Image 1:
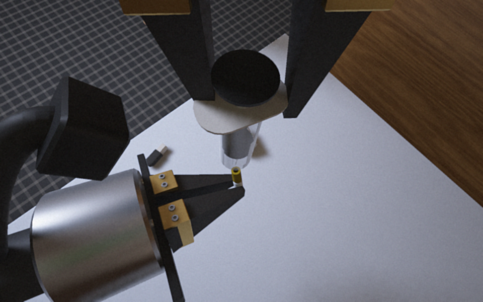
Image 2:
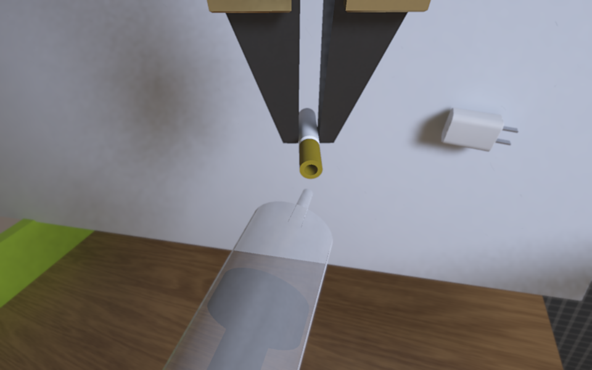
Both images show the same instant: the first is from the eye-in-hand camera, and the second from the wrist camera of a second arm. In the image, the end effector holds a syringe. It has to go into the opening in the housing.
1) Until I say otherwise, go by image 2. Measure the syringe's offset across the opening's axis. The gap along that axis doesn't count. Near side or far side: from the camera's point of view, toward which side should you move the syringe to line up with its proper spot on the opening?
Far side
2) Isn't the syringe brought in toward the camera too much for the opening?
Yes
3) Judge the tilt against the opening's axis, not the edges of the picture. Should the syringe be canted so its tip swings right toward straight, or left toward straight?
Left
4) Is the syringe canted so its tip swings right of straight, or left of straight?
Right
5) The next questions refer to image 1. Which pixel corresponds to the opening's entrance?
(235, 170)
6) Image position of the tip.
(234, 163)
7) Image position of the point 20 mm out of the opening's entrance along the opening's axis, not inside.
(233, 154)
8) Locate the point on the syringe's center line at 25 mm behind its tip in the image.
(236, 149)
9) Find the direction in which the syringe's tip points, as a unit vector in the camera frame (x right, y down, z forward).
[-0.07, 0.39, 0.92]
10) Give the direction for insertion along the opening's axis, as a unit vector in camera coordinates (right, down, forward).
[0.08, 0.62, 0.78]
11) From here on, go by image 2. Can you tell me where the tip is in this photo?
(307, 192)
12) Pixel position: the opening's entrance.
(311, 169)
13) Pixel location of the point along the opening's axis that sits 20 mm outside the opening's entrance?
(314, 215)
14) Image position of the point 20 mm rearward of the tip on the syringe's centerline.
(284, 247)
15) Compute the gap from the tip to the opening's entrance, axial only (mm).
11.6
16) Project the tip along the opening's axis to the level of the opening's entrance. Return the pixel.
(306, 168)
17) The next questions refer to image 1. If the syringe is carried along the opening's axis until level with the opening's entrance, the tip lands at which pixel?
(235, 172)
